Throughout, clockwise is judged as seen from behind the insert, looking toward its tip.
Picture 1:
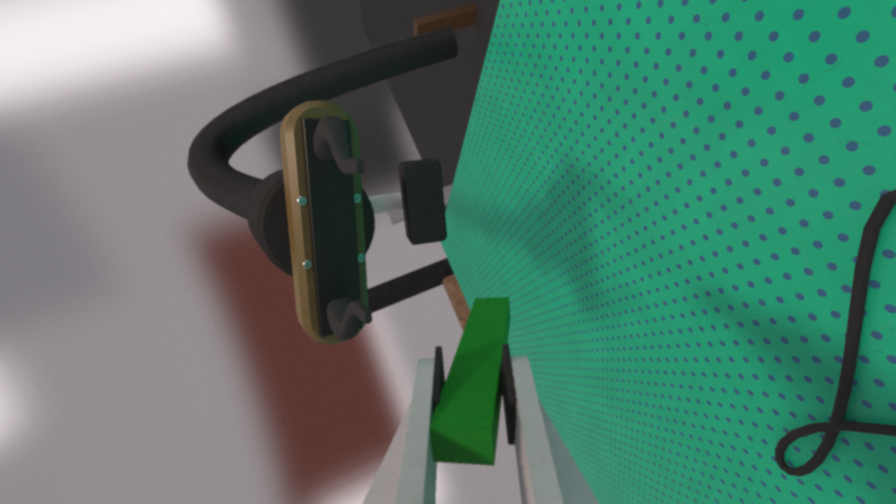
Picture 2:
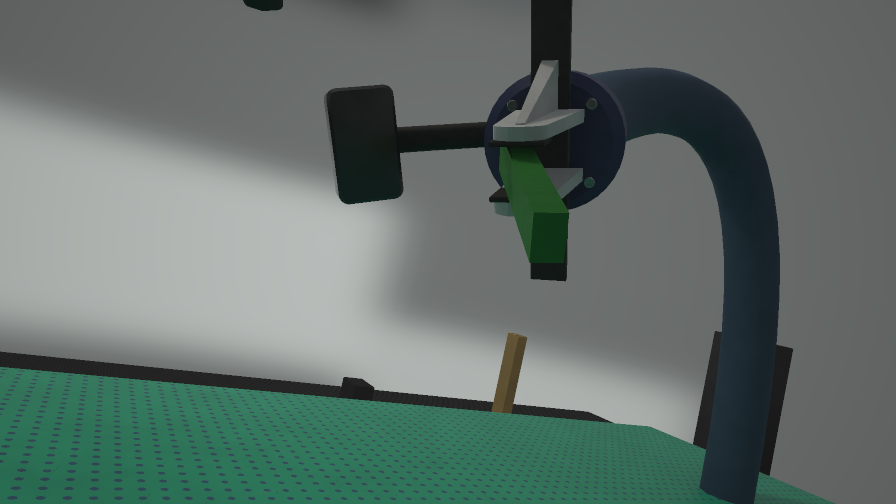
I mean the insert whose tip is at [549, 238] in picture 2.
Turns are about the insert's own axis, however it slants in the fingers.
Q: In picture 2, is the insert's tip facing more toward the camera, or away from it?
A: Toward
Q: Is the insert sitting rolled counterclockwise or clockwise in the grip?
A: Counterclockwise
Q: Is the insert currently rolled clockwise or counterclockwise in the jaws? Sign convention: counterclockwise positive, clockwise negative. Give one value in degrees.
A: 3
